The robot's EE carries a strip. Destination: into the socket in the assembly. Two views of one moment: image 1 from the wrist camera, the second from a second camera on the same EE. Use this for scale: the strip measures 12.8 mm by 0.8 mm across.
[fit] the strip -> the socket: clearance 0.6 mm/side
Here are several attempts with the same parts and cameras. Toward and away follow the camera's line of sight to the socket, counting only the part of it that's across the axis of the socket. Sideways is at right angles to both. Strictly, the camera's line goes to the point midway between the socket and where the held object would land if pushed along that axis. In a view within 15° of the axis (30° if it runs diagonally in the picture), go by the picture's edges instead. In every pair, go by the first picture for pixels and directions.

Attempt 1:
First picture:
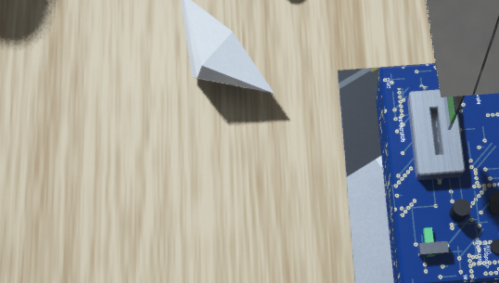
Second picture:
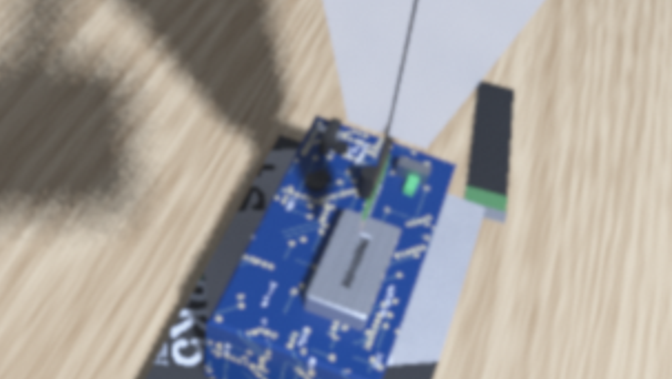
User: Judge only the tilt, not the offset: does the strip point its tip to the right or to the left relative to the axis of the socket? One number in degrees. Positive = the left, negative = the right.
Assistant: 0
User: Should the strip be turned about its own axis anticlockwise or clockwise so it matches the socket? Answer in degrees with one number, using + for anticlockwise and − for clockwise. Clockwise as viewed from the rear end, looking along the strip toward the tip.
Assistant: 0
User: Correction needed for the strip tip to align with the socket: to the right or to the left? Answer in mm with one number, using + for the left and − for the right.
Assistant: 0.0
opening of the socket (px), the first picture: [436, 130]

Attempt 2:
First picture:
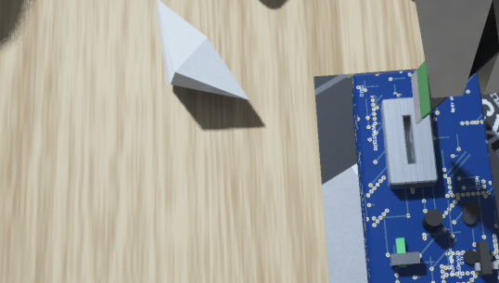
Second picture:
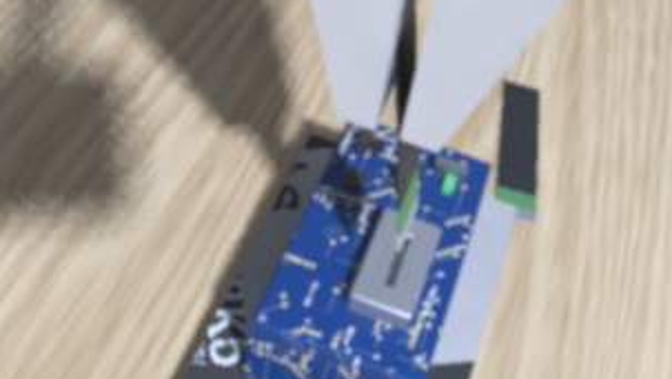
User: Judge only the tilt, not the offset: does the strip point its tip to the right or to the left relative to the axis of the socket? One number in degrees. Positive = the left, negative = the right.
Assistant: +14
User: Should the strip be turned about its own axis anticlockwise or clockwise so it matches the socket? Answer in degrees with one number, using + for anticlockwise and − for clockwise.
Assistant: 0
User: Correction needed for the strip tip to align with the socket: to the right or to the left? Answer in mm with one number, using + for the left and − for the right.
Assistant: -1.5
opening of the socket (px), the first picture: [409, 139]
